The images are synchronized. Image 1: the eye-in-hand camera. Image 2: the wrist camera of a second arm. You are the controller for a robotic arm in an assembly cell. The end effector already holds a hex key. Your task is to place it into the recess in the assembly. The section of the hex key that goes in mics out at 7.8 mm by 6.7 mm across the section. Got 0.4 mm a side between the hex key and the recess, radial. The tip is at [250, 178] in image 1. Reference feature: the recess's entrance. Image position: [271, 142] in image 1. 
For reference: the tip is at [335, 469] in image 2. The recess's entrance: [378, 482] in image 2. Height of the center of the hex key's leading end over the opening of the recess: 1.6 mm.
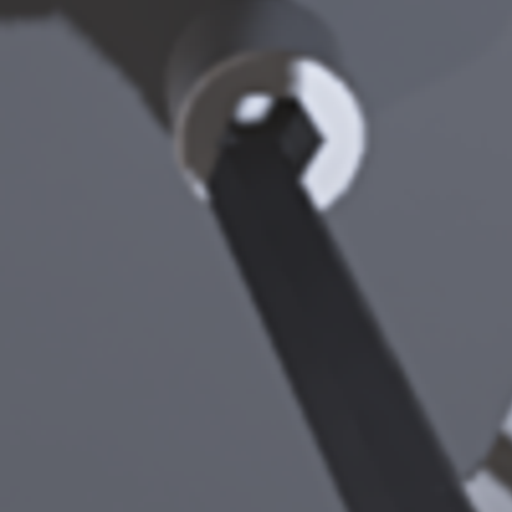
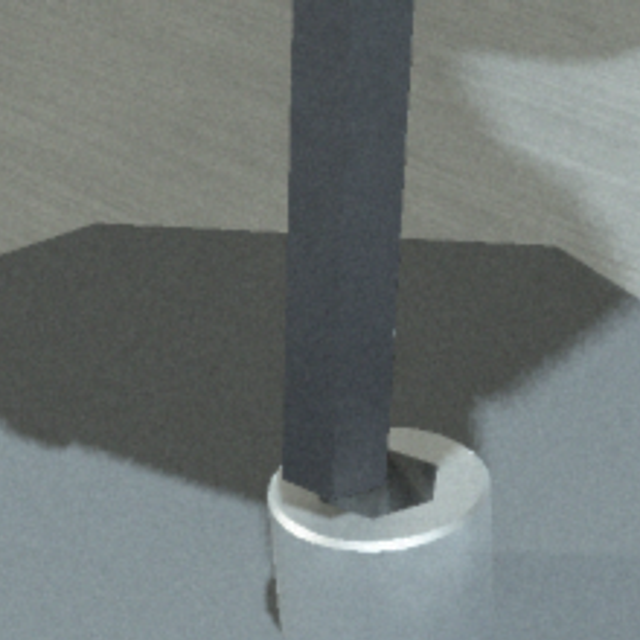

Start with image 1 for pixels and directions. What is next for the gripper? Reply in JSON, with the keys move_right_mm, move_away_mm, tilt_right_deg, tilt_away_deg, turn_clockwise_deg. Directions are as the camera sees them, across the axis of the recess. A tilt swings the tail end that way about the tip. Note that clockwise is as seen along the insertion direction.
{"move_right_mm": 2.2, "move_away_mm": -1.7, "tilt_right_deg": -7, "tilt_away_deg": -2, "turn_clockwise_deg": 3}
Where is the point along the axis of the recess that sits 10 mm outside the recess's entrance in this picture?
[286, 205]
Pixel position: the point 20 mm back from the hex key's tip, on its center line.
[316, 314]
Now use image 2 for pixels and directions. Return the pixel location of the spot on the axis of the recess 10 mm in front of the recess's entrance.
[370, 348]
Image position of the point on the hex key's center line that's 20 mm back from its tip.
[346, 199]
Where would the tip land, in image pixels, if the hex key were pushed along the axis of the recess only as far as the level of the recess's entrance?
[336, 490]
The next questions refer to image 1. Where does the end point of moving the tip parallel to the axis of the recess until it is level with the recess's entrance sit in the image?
[248, 168]
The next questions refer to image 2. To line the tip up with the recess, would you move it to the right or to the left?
Right
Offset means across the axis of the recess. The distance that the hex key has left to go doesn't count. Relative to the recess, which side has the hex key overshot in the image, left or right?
Left
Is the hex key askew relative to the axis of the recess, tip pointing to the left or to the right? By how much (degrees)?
5 deg left
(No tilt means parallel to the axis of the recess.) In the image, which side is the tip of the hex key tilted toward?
Left
